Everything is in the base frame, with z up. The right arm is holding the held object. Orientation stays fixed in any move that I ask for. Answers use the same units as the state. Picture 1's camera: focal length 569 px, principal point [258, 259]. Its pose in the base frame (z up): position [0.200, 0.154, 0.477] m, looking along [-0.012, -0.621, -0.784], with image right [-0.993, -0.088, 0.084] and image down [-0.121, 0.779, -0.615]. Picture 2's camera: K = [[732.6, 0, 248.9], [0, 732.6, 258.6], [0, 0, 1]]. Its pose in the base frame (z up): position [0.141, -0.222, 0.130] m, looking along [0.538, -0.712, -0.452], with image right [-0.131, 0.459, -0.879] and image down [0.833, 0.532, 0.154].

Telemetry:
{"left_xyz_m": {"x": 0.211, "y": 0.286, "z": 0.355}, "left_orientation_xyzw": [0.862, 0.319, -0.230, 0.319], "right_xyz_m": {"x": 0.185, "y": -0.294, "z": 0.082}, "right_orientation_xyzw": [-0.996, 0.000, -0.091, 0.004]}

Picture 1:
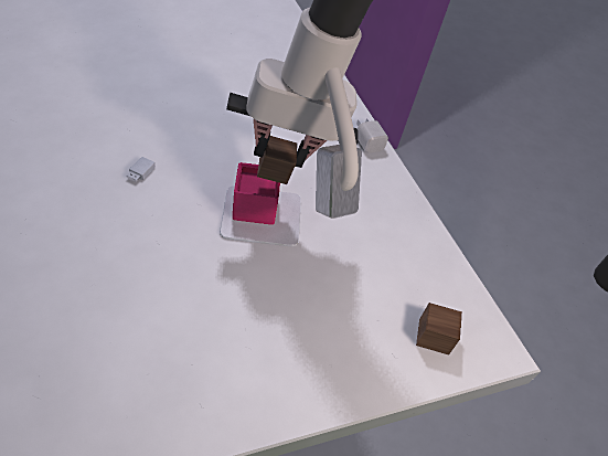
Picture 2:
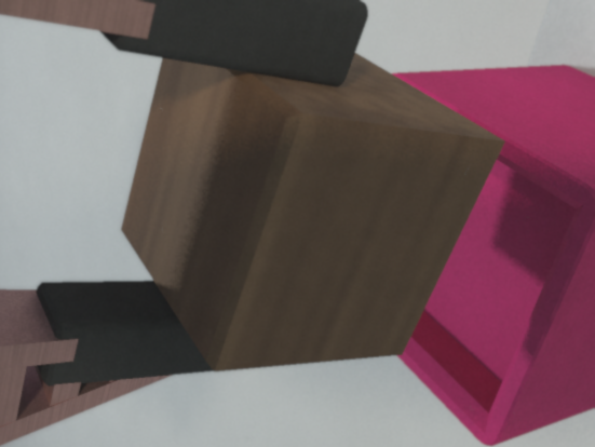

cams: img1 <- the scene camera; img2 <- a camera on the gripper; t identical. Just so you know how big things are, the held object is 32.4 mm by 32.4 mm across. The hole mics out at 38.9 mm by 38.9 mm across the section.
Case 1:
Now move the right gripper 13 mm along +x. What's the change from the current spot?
{"x": 0.013, "y": 0.000, "z": 0.000}

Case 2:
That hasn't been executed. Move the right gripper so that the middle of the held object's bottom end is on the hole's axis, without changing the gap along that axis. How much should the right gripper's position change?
{"x": 0.014, "y": -0.002, "z": 0.000}
